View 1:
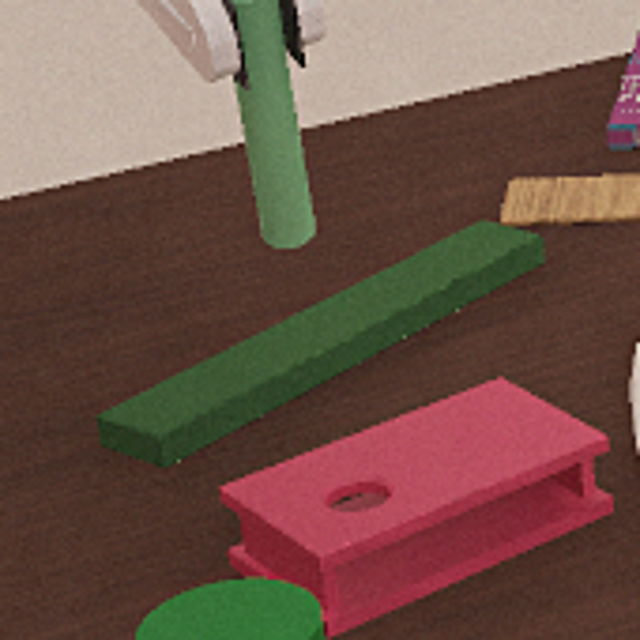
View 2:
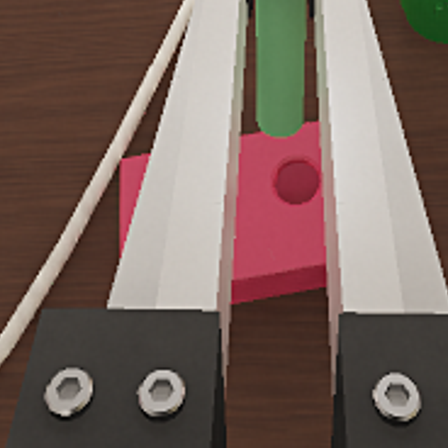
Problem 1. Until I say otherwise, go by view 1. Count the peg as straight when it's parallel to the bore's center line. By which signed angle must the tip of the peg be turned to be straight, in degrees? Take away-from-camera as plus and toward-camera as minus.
-20.3°
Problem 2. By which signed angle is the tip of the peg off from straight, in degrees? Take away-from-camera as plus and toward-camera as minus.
+20.3°
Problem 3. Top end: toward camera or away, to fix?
away
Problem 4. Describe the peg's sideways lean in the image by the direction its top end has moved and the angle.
Left, 1.9°
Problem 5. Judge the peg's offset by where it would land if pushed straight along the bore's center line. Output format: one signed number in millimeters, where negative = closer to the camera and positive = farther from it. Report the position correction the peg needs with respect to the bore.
-8
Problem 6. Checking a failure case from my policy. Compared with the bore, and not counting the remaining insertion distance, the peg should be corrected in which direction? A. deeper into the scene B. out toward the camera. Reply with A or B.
B
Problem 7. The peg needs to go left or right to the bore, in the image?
Right
